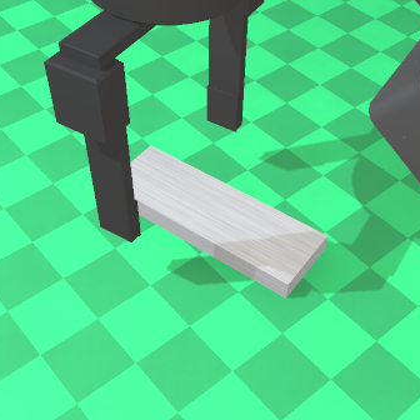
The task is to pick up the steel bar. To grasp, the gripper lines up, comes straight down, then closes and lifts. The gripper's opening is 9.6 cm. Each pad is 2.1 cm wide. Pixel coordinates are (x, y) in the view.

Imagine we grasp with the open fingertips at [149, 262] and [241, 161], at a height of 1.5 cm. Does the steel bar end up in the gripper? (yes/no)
no
